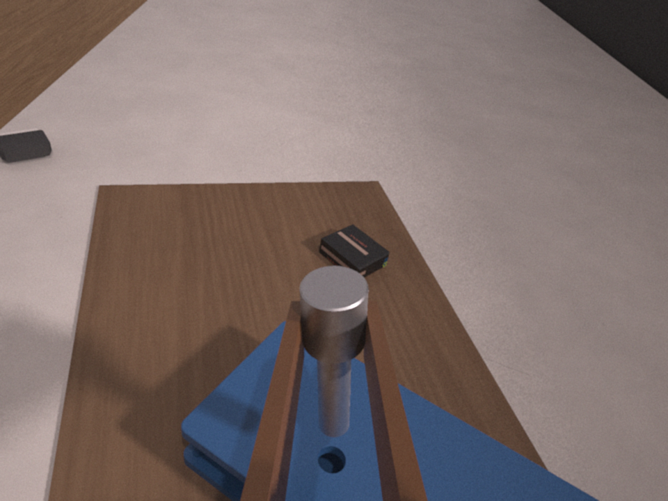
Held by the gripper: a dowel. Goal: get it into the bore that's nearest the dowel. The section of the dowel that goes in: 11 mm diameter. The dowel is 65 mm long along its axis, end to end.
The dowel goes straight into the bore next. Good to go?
Not yet. Tilt the dowel's back end 9° to the right, pivoting on its bottom. Shift the dowel 2.8 mm to the right and 1.1 mm away from the viewer. Then slide it straight in.
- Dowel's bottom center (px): x=334, y=423
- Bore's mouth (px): x=331, y=459
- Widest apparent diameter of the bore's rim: 29 px
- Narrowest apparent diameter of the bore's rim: 27 px
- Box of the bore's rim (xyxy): [317, 446, 345, 473]
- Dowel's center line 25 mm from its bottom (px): x=334, y=378
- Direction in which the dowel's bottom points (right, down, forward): [0.00, 0.80, 0.59]
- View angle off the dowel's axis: 34°
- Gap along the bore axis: 26.2 mm
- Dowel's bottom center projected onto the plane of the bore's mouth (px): x=324, y=459
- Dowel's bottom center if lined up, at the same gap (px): x=342, y=423
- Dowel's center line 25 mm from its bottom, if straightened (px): x=345, y=382
